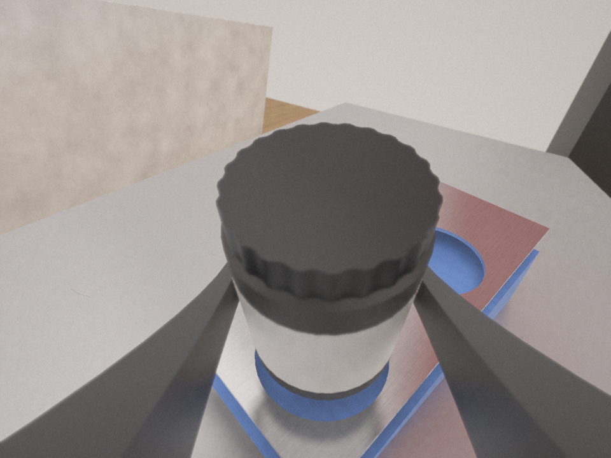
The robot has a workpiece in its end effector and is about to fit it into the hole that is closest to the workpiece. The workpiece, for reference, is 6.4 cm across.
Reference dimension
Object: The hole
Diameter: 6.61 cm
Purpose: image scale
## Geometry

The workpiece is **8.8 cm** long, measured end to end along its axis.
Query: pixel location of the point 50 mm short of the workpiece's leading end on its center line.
(325, 263)
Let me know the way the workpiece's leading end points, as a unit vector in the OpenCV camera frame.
[0.03, 0.67, 0.74]
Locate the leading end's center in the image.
(323, 327)
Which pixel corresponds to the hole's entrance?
(321, 350)
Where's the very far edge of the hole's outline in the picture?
(325, 298)
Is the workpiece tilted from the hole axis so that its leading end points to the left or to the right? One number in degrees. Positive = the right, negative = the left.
1
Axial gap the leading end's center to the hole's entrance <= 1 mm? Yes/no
No
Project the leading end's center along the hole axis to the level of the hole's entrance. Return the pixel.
(321, 349)
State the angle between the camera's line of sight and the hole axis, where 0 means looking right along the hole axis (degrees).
32°
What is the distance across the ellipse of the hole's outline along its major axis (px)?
135 px
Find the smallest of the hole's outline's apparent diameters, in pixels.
122 px
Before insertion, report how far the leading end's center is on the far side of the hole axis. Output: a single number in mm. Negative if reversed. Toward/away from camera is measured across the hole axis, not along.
0.7
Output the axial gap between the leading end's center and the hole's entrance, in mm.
18.1 mm
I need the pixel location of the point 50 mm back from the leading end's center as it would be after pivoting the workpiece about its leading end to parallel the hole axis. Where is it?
(329, 247)
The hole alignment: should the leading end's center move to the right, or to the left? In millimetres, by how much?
Right, 0.1 mm
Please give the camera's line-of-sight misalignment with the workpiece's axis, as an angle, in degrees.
26°
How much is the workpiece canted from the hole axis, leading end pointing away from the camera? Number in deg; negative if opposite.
9
